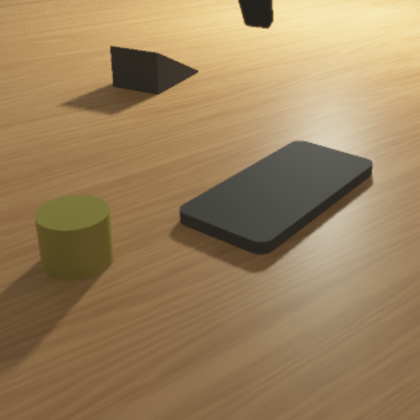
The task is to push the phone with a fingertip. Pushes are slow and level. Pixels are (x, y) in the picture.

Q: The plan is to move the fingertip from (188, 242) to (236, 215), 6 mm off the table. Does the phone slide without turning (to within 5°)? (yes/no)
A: yes
